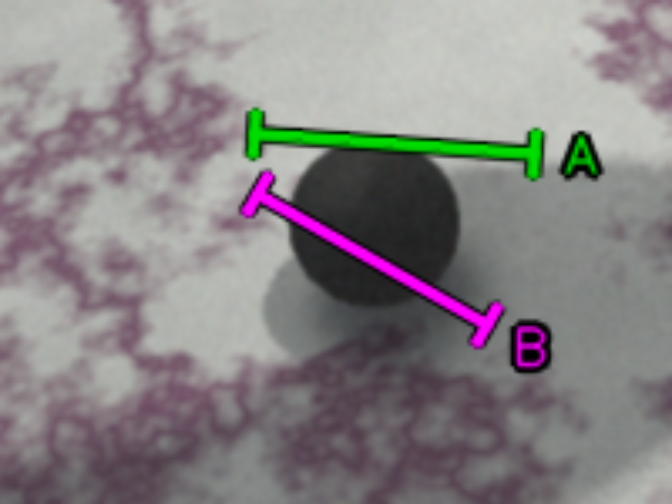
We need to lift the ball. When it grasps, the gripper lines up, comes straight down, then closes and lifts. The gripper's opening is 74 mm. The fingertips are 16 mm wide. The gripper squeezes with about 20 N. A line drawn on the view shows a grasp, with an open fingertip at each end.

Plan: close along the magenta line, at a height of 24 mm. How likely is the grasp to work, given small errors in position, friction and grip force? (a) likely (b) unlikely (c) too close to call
a
